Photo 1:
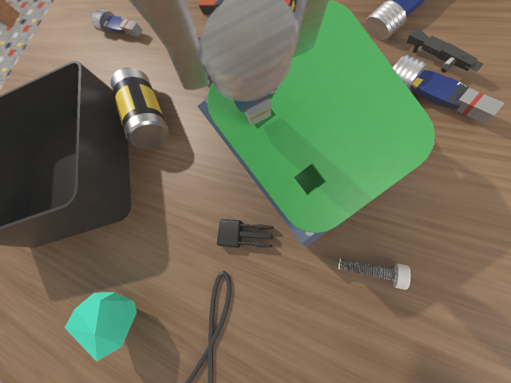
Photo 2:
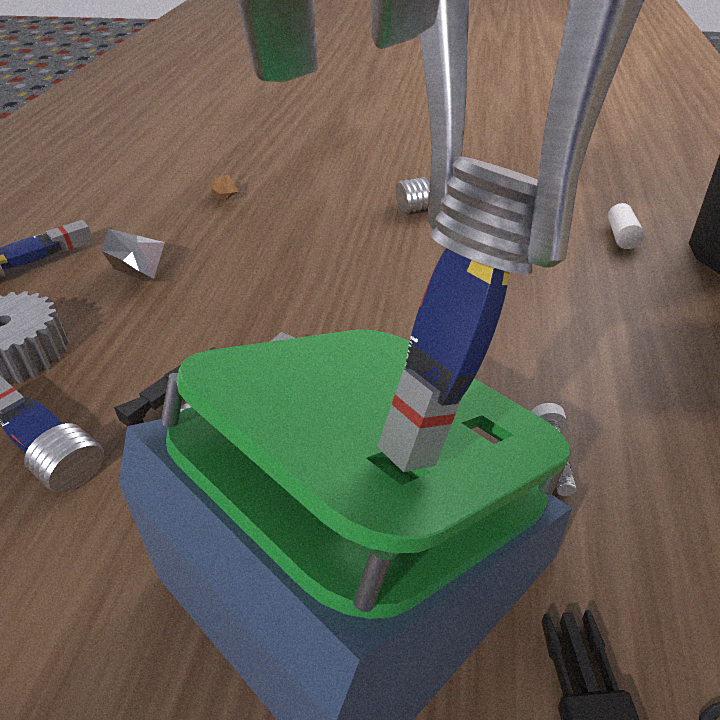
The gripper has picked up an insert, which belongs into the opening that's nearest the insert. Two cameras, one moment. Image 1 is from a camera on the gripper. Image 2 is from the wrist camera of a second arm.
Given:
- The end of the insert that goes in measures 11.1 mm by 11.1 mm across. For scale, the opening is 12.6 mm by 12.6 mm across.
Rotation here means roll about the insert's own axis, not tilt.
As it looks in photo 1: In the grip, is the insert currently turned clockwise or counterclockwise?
Counterclockwise
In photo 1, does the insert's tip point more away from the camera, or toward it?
Away
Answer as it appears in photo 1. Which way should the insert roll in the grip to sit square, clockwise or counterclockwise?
Clockwise
